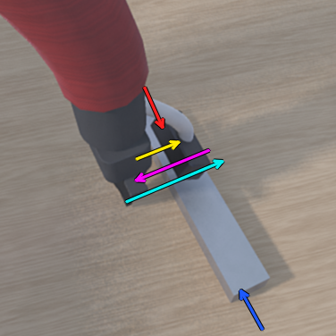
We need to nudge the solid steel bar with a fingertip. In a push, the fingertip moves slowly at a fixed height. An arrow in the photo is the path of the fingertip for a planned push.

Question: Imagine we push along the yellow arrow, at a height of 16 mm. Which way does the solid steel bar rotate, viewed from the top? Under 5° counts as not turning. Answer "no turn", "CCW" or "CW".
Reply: CW
